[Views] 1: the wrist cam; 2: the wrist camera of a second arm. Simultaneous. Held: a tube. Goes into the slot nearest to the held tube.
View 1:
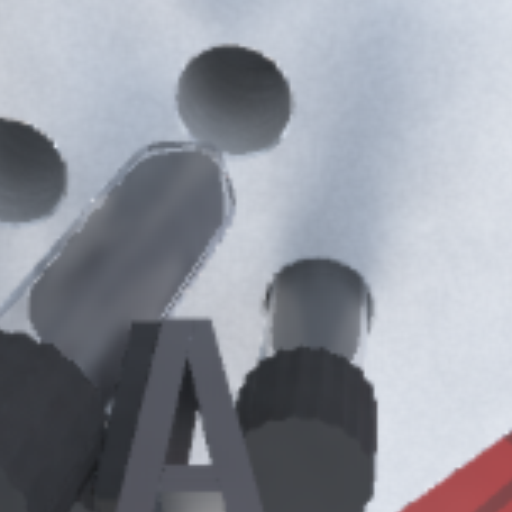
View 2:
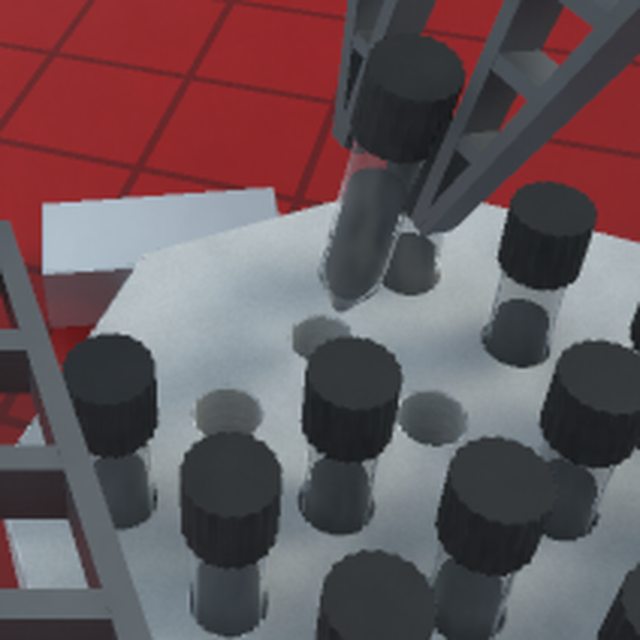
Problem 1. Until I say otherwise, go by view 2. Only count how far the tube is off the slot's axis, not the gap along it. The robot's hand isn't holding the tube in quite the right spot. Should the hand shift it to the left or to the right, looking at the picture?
It should shift it to the left.
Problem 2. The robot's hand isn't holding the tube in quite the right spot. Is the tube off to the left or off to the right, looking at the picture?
It's off to the right.
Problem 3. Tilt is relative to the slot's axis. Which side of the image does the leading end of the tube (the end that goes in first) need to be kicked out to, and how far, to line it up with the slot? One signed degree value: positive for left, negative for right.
-6°
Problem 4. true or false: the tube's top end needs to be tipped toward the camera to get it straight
false
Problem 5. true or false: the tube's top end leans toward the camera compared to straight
true
